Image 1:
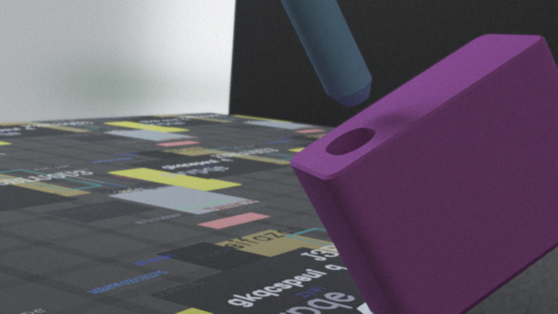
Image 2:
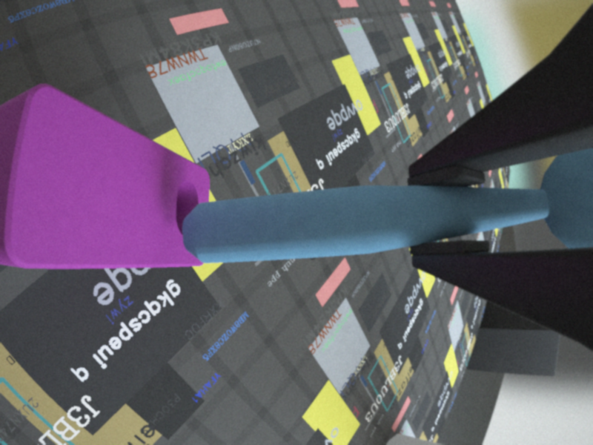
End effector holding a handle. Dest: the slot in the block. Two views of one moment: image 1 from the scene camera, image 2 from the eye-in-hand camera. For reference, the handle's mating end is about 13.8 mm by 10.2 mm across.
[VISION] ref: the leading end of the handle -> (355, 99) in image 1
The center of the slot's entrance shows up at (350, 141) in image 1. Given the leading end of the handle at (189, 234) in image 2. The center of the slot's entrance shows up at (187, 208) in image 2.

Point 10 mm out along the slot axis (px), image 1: (331, 105)
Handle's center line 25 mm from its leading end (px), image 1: (312, 8)
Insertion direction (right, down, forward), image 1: [0.46, 0.84, 0.30]
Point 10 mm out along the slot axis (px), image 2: (221, 207)
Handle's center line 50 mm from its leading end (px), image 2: (414, 215)
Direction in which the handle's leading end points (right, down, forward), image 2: [-0.98, 0.08, 0.19]
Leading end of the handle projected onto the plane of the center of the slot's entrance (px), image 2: (169, 234)
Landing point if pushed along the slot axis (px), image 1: (365, 119)
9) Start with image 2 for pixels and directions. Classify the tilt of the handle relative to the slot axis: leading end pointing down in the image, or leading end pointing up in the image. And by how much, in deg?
Down, 4°
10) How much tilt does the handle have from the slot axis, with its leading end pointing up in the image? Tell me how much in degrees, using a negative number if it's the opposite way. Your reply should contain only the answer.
-4
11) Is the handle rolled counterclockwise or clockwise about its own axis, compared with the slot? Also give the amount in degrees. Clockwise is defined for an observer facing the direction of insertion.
0°
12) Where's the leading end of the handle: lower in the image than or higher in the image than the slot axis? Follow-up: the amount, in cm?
Lower, 0.62 cm
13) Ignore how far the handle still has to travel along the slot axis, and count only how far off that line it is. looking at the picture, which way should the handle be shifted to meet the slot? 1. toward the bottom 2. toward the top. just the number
2
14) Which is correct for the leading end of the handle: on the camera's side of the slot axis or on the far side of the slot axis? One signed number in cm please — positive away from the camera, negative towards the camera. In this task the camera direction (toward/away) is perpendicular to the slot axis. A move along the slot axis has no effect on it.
-0.93
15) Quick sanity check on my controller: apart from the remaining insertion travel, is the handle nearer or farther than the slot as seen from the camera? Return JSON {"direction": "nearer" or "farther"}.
{"direction": "nearer"}
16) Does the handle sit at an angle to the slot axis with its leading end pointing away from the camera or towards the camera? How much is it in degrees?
0°
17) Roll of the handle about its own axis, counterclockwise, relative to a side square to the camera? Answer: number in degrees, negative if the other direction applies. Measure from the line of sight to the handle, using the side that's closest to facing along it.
-6
